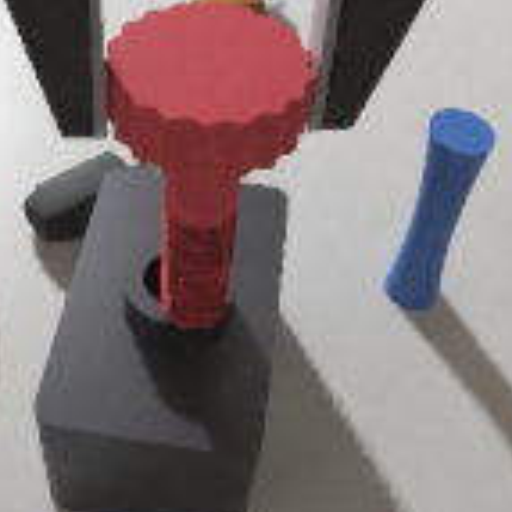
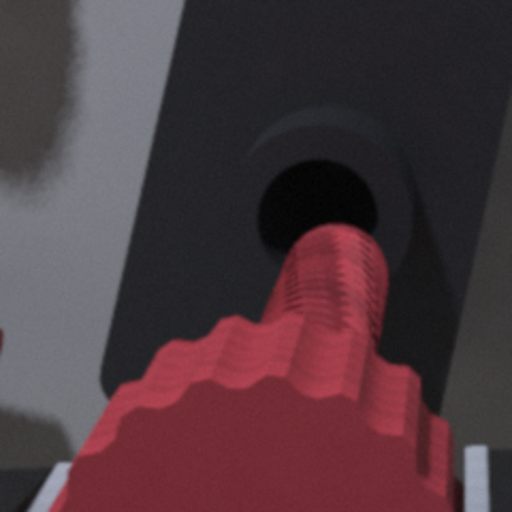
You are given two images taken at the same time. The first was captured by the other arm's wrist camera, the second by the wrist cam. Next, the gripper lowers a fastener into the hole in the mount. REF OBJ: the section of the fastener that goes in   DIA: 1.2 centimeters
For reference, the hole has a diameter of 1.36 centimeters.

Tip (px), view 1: (194, 303)
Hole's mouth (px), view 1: (180, 277)
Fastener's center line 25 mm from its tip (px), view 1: (201, 203)
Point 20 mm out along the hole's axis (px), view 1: (183, 199)
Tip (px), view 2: (336, 275)
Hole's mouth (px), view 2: (317, 219)
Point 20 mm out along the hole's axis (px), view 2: (291, 293)
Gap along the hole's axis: 0 mm
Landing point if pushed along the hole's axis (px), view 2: (336, 275)
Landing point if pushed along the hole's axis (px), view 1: (194, 304)
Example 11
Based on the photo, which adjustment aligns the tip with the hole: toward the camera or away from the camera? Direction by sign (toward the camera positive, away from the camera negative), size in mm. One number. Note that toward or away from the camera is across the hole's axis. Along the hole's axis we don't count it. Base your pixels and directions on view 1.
-6
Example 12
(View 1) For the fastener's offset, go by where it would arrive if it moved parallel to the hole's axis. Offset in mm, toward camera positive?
6 mm
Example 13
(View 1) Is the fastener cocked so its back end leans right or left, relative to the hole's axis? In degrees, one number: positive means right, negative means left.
0
